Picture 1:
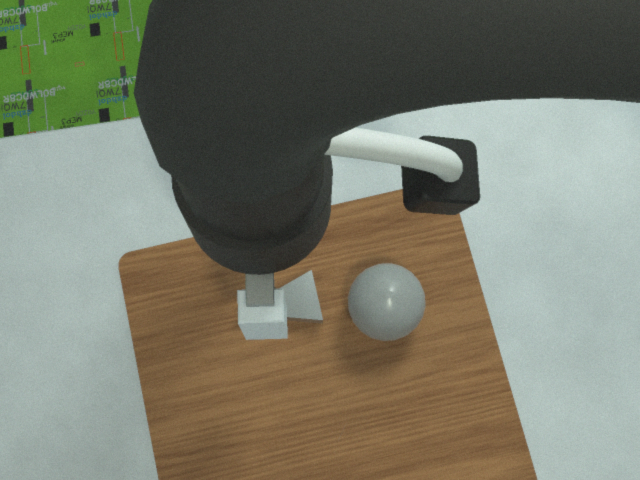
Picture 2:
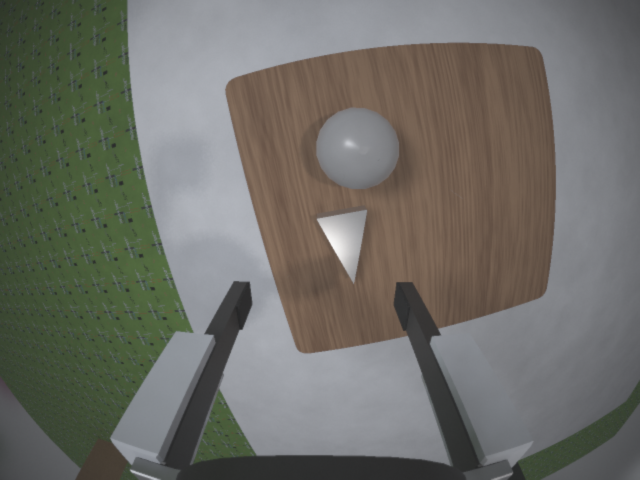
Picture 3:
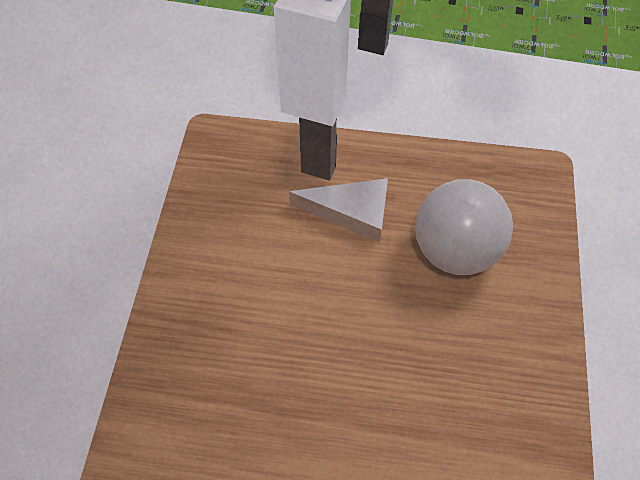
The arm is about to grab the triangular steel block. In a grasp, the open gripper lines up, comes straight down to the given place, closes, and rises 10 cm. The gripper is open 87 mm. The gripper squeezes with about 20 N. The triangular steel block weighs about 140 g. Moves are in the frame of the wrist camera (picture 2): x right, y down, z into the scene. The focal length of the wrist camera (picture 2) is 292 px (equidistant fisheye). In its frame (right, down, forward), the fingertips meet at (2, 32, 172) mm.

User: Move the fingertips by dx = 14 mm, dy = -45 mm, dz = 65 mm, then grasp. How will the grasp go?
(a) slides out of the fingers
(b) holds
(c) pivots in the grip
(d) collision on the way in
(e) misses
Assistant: b

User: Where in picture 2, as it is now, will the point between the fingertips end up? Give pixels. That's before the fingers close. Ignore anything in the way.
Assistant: (339, 224)
